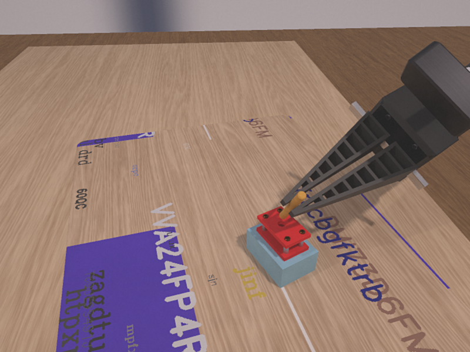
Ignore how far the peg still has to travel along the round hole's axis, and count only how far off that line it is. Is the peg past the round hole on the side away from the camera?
Yes
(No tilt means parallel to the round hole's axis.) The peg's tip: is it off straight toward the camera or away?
Away, by 27°.
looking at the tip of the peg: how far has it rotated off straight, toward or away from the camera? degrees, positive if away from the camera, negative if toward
+27°
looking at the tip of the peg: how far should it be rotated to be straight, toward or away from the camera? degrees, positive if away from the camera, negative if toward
-27°
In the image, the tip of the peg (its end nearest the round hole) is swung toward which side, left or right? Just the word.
left
